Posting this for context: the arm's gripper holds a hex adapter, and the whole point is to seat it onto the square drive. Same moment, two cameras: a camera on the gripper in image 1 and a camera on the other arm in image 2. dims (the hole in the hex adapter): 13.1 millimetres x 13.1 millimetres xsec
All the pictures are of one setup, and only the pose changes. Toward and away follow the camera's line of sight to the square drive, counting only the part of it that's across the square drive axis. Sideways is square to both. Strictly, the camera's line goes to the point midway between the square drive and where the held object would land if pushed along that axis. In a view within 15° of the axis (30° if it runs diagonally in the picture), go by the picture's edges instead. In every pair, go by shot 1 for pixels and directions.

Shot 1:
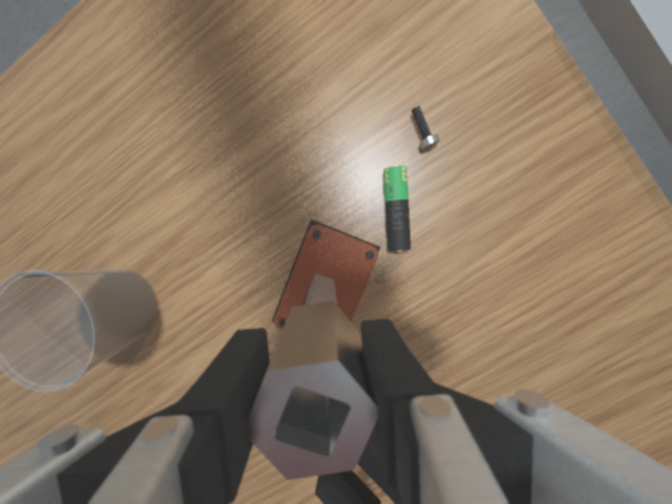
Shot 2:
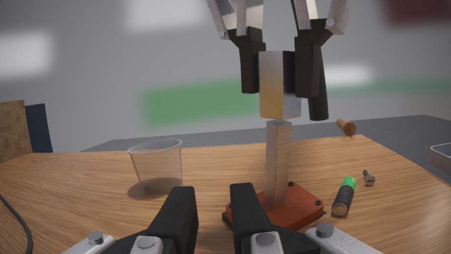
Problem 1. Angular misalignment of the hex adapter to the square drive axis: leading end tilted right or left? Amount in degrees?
0°
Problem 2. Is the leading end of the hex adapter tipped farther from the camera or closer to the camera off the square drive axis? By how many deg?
0°
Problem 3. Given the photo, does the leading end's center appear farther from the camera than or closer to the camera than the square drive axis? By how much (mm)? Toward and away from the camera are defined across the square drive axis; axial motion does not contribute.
0 mm
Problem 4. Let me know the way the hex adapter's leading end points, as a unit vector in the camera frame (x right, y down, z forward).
[-0.03, -0.12, 0.99]

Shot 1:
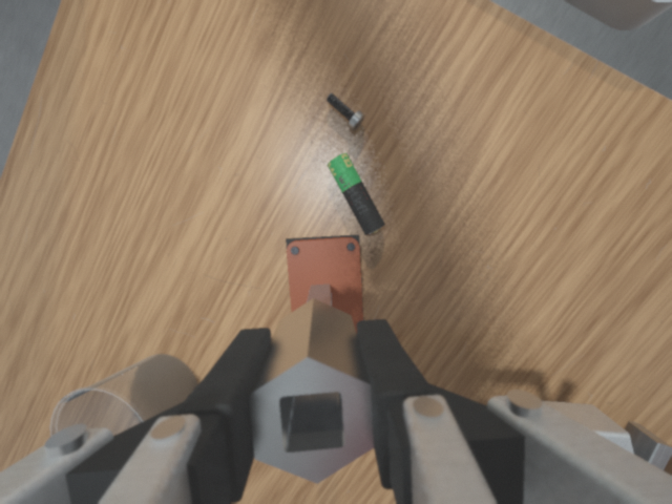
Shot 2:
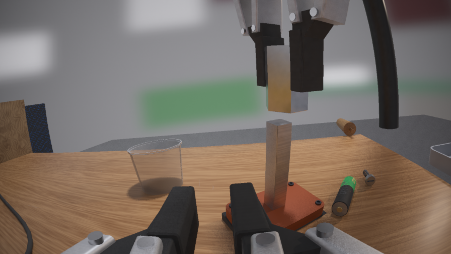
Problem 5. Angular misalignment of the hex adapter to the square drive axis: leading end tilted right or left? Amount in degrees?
left, 1°
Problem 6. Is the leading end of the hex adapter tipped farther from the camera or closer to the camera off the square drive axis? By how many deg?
closer, 1°
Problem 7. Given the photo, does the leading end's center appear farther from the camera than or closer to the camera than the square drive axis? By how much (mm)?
closer, 5 mm
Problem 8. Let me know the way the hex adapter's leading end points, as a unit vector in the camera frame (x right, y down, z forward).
[-0.05, -0.13, 0.99]

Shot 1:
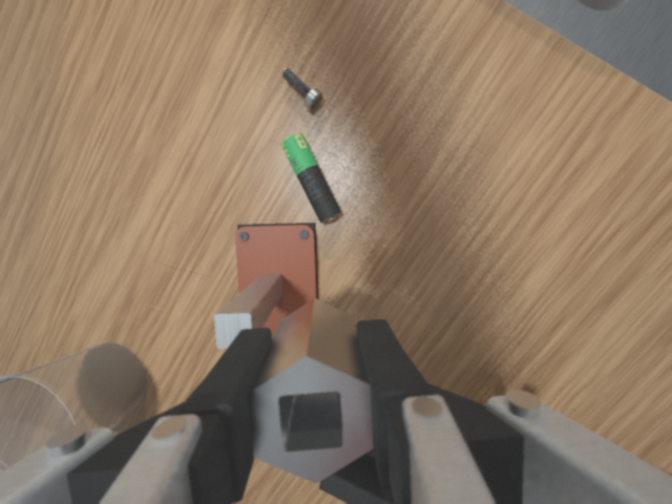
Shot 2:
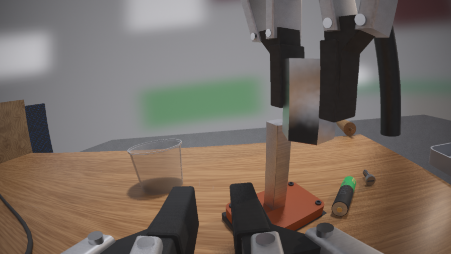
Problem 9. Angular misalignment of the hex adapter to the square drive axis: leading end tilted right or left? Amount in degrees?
0°
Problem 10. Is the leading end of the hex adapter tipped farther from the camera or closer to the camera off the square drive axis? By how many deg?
0°
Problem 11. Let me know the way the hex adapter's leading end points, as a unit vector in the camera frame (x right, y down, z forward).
[-0.03, -0.12, 0.99]

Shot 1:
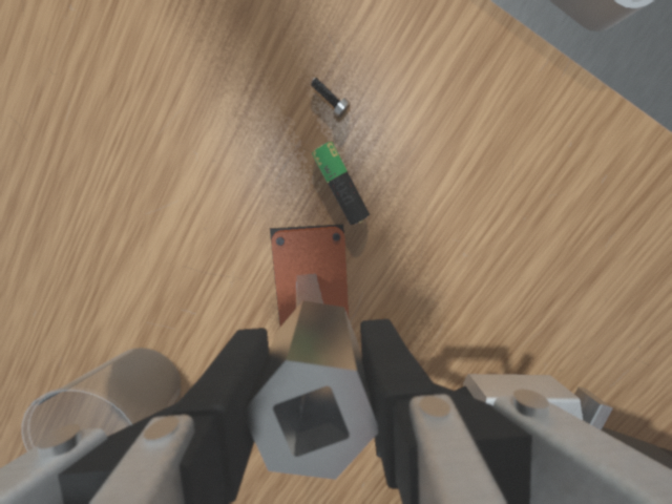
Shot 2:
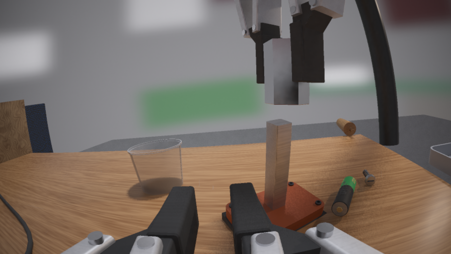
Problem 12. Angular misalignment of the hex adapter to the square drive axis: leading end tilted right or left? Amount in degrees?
right, 6°
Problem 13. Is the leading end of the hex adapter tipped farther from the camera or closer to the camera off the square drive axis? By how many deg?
farther, 4°
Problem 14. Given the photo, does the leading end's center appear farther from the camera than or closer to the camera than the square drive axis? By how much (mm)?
closer, 5 mm
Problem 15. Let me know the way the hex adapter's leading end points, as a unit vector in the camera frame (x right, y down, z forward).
[-0.03, -0.12, 0.99]

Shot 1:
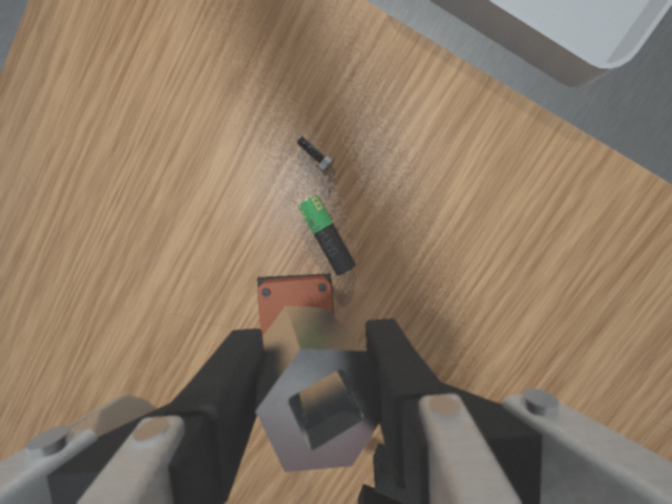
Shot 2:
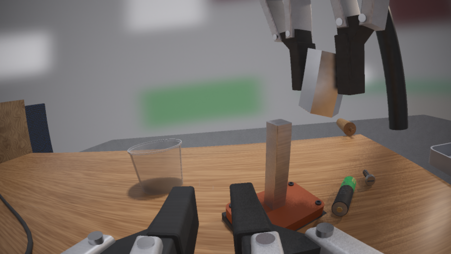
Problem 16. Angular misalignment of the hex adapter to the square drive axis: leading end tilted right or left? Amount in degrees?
left, 9°
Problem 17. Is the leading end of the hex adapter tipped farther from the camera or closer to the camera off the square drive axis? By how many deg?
farther, 5°
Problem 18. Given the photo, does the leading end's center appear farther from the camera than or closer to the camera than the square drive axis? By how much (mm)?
closer, 29 mm
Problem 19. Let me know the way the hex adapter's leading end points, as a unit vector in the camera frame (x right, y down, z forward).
[-0.25, -0.02, 0.97]
